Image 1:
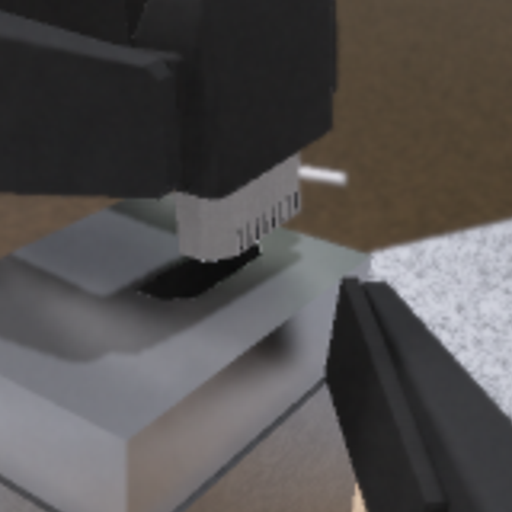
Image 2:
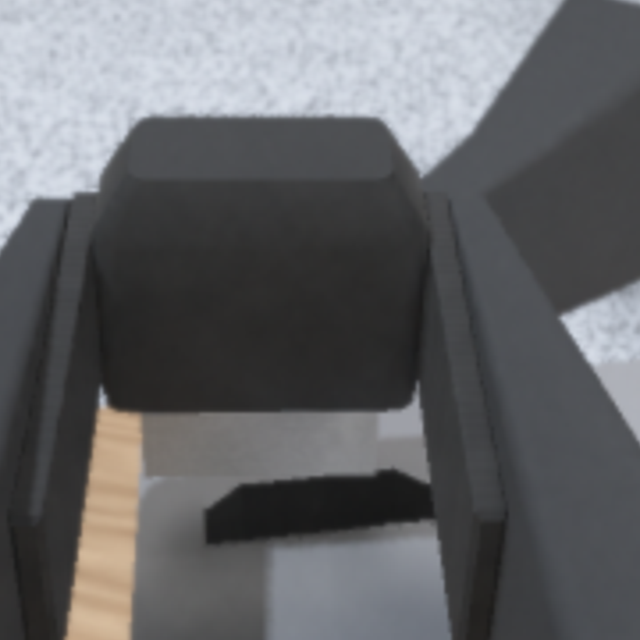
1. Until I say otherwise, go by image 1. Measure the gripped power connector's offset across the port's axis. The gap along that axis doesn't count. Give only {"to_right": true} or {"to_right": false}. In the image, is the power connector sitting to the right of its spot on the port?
{"to_right": true}

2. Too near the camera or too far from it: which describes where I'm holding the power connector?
Too far from it.

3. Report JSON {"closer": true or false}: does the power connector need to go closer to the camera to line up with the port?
{"closer": true}

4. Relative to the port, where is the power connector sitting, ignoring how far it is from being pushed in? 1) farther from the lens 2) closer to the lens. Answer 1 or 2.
1

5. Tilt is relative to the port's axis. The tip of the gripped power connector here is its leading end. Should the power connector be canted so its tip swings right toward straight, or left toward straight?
Left

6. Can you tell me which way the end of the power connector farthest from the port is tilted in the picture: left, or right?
Left

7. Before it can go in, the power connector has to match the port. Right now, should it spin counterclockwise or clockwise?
counterclockwise

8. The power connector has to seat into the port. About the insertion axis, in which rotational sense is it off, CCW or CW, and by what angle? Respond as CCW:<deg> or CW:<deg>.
CW:2

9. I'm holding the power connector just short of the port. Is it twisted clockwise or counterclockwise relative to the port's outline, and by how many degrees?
Clockwise, 2 degrees.

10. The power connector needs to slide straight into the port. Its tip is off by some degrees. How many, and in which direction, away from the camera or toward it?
2 degrees, away from the camera.
